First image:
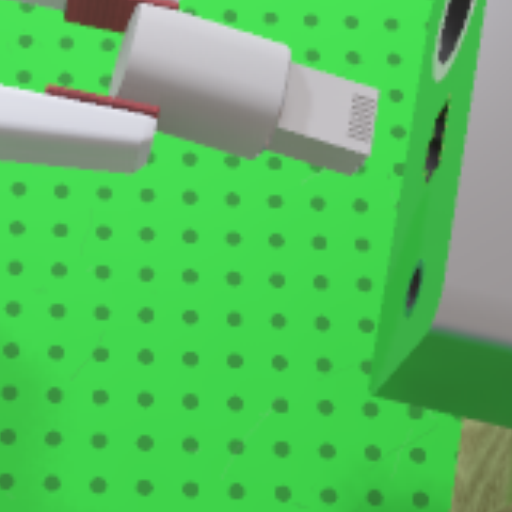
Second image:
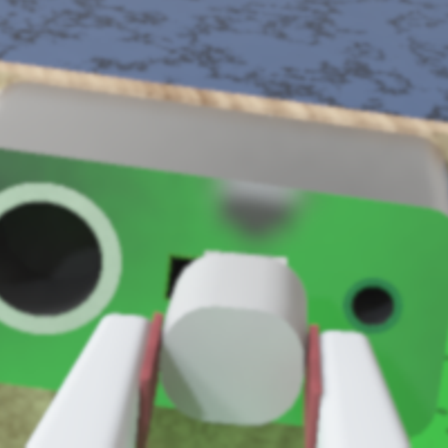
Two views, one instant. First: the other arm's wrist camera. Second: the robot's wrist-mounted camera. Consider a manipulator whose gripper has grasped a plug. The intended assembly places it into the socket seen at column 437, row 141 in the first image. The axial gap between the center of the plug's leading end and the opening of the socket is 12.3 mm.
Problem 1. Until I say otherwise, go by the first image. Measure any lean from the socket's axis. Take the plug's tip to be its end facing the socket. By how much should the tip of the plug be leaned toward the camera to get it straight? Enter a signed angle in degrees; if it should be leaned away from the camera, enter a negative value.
9°
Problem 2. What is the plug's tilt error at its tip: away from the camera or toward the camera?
The tip is off by 9° away from the camera.
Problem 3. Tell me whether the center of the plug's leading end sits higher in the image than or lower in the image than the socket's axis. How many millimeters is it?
Lower, 1.2 mm
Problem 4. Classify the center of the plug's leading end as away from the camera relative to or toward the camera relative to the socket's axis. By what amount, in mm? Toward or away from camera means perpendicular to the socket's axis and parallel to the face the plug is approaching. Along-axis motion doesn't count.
Toward, 9.2 mm
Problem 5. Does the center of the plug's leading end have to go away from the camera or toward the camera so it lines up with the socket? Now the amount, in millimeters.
Away, 9.2 mm
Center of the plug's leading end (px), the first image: (366, 133)
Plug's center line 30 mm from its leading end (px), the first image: (176, 74)
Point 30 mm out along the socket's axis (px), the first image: (248, 98)
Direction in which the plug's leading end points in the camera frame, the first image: [0.96, 0.27, 0.11]
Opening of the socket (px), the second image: (207, 282)
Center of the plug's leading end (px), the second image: (244, 277)
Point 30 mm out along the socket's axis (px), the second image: (183, 379)
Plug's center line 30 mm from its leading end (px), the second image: (235, 342)
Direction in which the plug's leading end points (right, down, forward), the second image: [0.00, 0.00, 1.00]
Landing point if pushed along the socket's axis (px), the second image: (250, 243)
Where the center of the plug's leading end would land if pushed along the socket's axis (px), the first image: (447, 152)
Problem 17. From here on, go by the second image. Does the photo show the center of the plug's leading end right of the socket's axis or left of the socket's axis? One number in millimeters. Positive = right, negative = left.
5.3
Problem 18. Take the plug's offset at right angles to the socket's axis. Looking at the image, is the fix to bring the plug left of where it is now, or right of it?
The fix is to bring it left.
